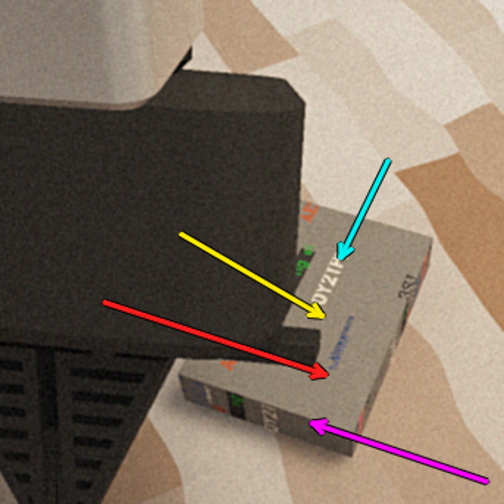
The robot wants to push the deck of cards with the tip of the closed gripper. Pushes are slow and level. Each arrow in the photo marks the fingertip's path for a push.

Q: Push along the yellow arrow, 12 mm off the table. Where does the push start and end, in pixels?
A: From (181, 234) to (321, 315)

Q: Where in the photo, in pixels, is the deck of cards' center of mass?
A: (313, 315)

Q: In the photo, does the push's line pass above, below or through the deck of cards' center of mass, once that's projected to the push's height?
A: Through it

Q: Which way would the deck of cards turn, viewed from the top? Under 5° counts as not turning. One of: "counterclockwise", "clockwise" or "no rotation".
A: no rotation
